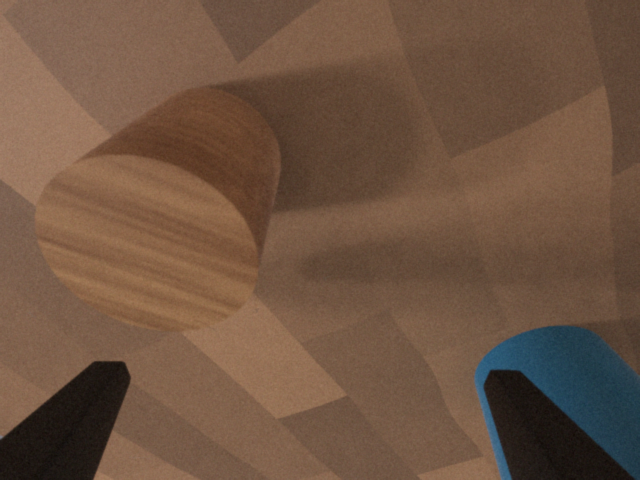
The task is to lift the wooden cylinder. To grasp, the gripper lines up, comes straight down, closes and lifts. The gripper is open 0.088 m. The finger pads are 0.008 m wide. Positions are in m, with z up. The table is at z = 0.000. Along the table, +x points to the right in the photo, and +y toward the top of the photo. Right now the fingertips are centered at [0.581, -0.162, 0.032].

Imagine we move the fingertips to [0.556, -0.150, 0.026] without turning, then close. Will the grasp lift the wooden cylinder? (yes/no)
no

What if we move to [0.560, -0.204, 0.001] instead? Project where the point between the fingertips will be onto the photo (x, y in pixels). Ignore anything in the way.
[256, 373]

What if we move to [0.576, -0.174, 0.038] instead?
[288, 425]

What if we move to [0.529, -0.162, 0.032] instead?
[93, 374]
